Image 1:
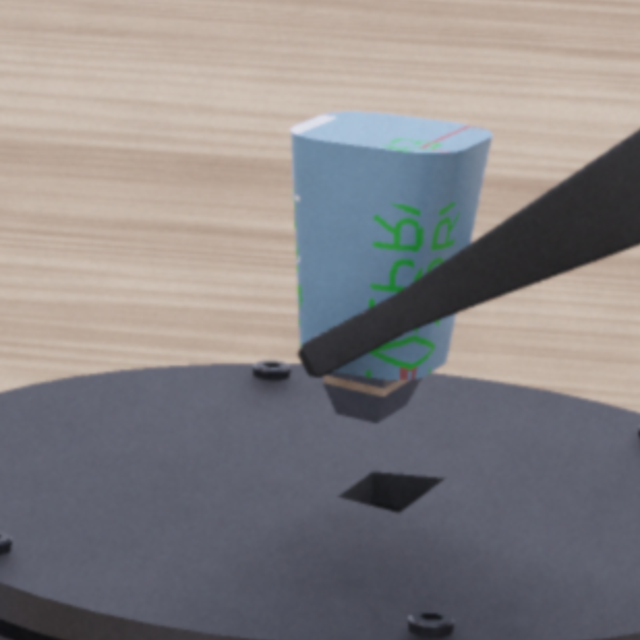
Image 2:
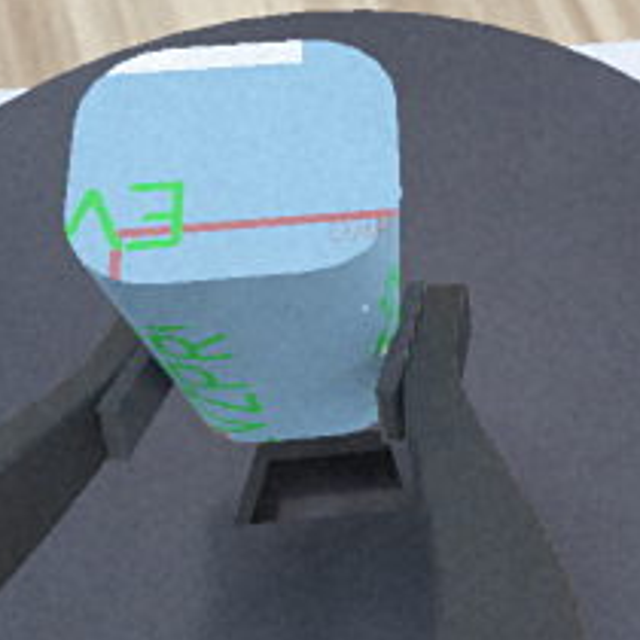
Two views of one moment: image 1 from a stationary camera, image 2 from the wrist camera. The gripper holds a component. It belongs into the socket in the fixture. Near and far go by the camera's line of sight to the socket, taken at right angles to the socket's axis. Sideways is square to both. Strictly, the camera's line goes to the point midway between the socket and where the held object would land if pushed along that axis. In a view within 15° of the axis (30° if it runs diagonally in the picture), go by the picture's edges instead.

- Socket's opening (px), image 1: (389, 489)
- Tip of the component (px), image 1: (369, 410)
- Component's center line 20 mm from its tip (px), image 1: (380, 279)
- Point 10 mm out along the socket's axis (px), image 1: (393, 425)
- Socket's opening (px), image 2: (321, 475)
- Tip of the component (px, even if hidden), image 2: (310, 395)
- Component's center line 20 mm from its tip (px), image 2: (279, 294)
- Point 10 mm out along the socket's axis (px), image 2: (304, 434)
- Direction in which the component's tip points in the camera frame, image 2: [-0.05, 0.55, 0.83]
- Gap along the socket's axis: 11 mm
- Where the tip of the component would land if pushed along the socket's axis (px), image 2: (329, 443)
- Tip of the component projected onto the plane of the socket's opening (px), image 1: (365, 484)

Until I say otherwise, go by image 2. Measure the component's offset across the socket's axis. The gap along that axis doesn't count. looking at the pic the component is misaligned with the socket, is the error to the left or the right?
to the right

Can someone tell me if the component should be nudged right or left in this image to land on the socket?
It should be nudged left.

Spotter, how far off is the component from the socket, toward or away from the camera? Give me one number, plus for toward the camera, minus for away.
-4 mm

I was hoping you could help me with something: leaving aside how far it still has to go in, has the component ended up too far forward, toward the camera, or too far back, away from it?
back

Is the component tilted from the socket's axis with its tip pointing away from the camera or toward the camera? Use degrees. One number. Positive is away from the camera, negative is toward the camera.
1

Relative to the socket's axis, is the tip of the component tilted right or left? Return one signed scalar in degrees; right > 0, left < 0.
-2

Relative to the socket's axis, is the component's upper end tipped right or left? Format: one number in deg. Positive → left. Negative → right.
-2

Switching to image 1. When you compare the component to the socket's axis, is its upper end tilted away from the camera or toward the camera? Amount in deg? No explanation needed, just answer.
2° away

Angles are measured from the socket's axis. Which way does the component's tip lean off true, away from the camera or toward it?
Toward
